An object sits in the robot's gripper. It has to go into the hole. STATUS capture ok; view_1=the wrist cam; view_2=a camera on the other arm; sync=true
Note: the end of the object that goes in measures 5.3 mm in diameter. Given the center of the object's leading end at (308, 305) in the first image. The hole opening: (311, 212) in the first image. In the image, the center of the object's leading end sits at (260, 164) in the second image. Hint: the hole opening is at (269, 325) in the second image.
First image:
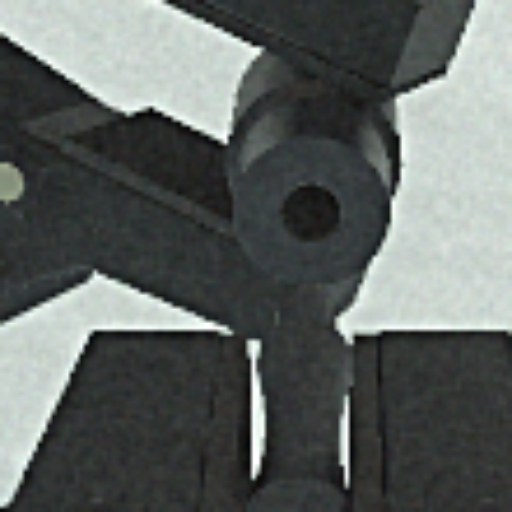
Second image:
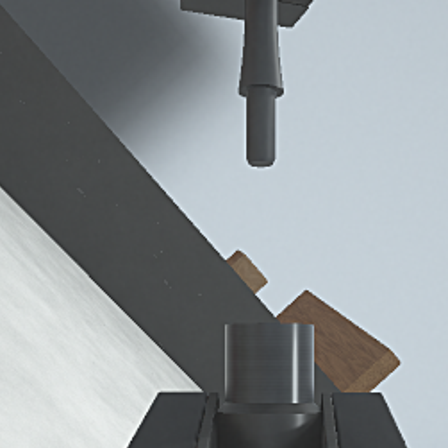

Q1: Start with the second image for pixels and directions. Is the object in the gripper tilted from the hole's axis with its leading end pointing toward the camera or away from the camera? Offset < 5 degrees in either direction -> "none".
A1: none
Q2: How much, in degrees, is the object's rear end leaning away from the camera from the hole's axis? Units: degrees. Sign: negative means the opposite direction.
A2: 0
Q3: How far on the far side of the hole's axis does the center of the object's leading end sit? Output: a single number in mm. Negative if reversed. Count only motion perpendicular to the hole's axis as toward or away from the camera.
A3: -0.5
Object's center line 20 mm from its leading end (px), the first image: (304, 400)
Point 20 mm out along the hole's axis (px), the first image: (308, 284)
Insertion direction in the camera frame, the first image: [0.01, -0.39, 0.92]
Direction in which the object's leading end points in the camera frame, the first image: [0.01, -0.39, 0.92]
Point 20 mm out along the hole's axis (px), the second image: (269, 216)
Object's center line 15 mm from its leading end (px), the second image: (260, 81)
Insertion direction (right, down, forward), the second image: [0.00, 1.00, 0.02]
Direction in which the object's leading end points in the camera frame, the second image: [0.00, 1.00, 0.02]
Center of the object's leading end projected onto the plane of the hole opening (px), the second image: (260, 325)
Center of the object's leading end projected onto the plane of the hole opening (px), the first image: (312, 197)
